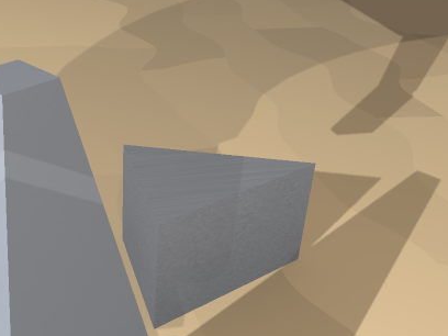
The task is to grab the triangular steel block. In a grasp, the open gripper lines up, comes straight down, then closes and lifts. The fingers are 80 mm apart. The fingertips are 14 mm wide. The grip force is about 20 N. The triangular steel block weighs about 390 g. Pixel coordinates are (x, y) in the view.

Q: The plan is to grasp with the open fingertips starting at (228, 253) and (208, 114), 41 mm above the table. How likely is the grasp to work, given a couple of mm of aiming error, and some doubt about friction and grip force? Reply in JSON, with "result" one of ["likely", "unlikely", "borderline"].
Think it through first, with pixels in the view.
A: Way in: clear.
Between the pads: nothing. They close 3 mm short of it.
Answer: {"result": "unlikely"}
